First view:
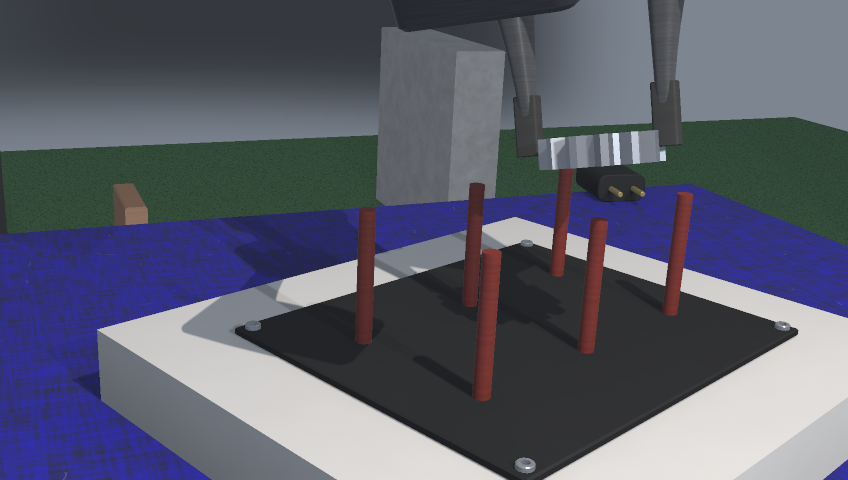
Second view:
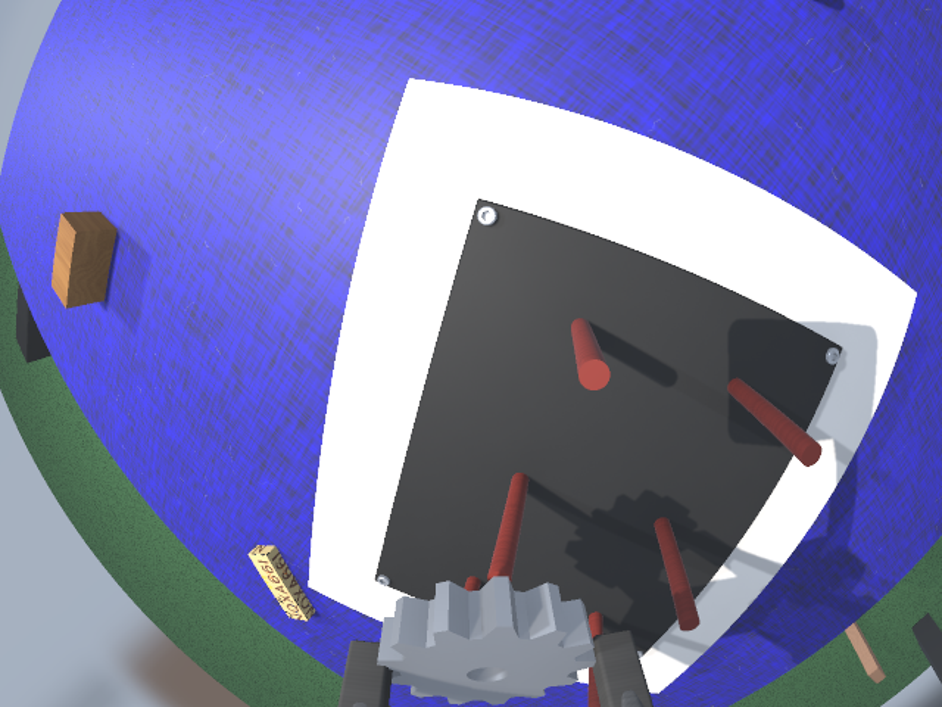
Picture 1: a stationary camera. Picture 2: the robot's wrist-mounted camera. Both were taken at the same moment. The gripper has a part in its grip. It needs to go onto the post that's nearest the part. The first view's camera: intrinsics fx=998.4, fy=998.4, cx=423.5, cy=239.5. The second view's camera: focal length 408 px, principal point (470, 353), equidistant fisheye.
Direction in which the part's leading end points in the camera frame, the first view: [0.08, 0.99, 0.08]
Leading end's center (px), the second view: (485, 632)
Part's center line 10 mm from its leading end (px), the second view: (487, 667)
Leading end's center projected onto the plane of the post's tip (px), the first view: (595, 221)
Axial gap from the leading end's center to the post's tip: 23.6 mm
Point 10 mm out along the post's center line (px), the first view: (601, 196)
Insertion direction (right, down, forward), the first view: [-0.05, 0.95, 0.31]
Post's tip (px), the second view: (499, 579)
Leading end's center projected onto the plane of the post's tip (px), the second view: (500, 570)
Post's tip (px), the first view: (599, 219)
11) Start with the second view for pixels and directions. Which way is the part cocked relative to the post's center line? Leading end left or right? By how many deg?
14° left
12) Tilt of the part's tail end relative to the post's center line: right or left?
Right
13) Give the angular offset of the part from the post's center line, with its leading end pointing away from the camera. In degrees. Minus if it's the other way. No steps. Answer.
-7
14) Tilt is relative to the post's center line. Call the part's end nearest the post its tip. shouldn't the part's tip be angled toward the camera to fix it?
no
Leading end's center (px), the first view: (601, 165)
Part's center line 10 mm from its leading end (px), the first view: (600, 140)
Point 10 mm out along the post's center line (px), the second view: (493, 603)
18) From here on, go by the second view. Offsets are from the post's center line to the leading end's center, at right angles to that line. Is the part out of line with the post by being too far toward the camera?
Yes
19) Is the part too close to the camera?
Yes.
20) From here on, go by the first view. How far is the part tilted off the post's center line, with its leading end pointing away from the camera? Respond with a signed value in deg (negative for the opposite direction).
-12
